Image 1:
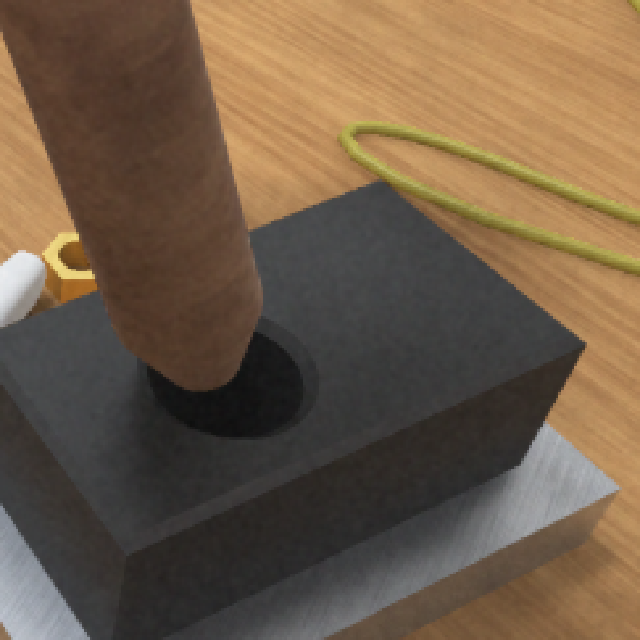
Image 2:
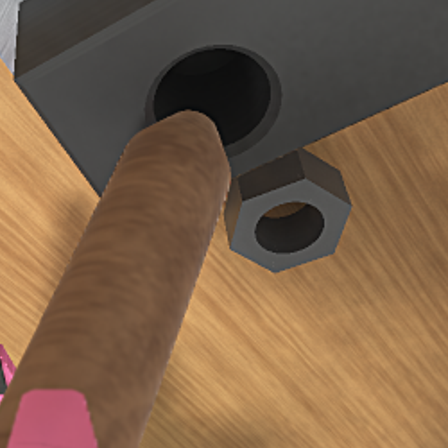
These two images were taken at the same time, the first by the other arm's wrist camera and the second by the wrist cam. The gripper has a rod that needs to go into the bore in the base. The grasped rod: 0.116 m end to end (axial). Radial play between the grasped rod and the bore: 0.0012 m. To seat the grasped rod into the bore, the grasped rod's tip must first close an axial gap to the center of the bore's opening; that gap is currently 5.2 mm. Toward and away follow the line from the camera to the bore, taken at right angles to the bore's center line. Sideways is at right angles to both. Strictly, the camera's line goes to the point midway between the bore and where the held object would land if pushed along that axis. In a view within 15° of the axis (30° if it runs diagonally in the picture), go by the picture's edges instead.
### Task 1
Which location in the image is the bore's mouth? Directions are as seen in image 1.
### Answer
(226, 369)
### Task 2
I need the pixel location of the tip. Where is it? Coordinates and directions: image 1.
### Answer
(203, 362)
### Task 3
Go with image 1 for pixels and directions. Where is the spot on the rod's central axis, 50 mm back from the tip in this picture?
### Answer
(130, 129)
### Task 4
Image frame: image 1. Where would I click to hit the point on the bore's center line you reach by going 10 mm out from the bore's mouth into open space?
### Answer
(236, 328)
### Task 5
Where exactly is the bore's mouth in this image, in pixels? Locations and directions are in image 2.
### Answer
(212, 106)
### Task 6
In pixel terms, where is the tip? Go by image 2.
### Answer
(191, 133)
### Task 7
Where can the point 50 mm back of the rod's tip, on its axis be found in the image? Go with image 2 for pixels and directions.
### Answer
(124, 292)
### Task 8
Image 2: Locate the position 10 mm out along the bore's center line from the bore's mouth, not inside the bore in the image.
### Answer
(217, 133)
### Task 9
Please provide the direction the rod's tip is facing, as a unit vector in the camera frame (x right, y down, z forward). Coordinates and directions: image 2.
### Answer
[0.35, -0.71, 0.61]
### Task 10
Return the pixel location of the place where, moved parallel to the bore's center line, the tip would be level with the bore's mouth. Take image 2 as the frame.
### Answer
(188, 119)
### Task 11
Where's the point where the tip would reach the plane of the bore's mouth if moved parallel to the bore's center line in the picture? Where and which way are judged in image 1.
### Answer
(199, 383)
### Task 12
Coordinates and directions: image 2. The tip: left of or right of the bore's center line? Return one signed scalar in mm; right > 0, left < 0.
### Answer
-5.4
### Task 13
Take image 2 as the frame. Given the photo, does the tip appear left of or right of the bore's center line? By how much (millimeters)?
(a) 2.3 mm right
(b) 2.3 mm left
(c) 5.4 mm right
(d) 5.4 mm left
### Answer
d
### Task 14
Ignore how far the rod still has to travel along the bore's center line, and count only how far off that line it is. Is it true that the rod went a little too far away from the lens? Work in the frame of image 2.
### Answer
Yes
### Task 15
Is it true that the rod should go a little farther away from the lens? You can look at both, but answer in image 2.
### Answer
No
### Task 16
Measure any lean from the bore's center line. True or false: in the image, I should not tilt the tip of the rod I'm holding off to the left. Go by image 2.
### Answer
False
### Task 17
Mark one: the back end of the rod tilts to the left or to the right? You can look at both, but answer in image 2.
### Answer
left
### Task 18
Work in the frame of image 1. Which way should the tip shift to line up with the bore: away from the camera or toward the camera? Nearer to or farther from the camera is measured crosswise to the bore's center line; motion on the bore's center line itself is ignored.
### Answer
away
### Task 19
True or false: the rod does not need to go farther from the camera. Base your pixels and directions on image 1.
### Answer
False
